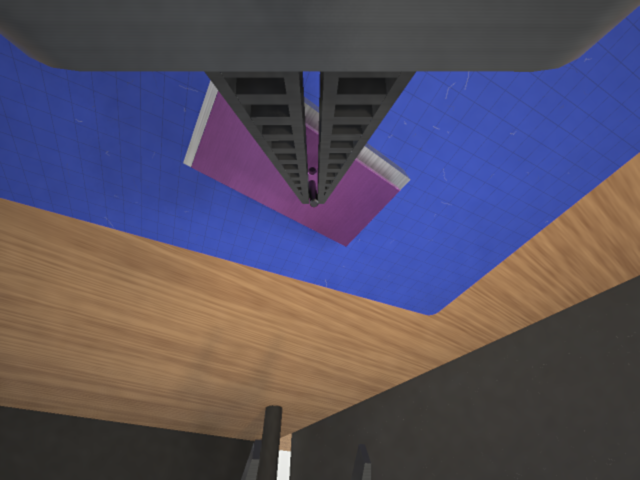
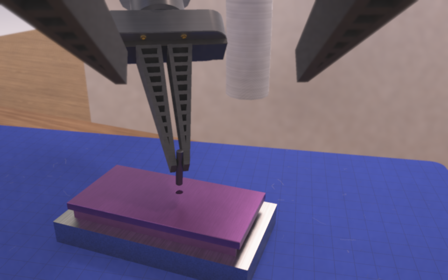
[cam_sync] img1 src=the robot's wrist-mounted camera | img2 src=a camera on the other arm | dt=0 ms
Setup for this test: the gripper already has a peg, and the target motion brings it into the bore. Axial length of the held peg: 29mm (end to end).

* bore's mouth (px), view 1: (312, 171)
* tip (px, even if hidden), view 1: (311, 183)
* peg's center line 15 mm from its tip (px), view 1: (313, 193)
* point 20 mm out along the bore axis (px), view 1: (312, 184)
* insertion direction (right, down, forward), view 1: [-0.02, -0.64, 0.77]
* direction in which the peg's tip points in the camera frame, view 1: [-0.08, -0.62, 0.78]
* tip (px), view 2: (179, 184)
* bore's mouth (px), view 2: (179, 192)
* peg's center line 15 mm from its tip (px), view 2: (179, 167)
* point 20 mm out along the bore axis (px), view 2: (178, 169)
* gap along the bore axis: 9 mm
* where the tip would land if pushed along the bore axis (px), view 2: (179, 195)
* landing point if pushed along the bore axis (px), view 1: (311, 177)

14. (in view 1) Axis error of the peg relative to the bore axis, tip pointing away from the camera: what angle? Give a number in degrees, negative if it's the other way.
+1

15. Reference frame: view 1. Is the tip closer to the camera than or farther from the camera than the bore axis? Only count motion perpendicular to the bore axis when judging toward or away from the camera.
farther

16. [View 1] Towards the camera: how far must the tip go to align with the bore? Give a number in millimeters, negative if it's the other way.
+4

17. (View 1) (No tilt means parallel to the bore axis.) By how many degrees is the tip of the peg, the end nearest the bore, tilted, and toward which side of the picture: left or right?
3° to the left

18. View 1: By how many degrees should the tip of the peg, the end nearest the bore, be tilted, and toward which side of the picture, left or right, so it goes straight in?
3° to the right
